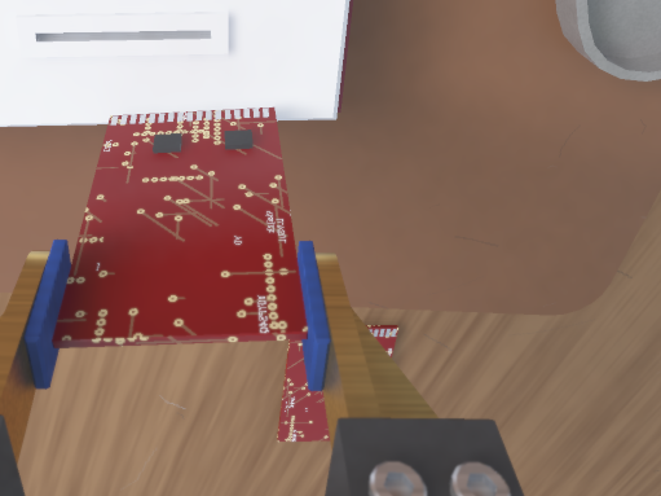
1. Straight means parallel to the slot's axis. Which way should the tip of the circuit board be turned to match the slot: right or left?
Left
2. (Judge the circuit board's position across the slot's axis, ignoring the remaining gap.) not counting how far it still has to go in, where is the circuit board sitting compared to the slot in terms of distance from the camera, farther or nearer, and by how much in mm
farther, 16.1 mm
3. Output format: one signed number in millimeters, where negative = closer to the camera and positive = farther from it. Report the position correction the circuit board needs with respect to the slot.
-16.1
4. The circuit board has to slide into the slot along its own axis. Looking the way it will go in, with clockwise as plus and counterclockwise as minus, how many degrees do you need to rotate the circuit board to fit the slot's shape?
+3.7°
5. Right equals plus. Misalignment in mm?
15.1 mm
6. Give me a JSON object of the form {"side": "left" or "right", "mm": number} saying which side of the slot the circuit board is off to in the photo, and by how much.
{"side": "right", "mm": 15.1}
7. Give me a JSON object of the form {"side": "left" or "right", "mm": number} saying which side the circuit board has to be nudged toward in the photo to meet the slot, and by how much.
{"side": "left", "mm": 15.1}
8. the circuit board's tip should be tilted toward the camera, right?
no
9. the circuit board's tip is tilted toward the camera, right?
yes
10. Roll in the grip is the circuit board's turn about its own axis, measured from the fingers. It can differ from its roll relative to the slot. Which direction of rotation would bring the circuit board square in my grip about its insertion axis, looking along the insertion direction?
Clockwise
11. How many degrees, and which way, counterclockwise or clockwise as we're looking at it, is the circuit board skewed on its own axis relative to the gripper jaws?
3.7 degrees counterclockwise
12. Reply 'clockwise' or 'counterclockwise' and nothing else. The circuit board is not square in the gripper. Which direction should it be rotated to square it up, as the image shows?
clockwise
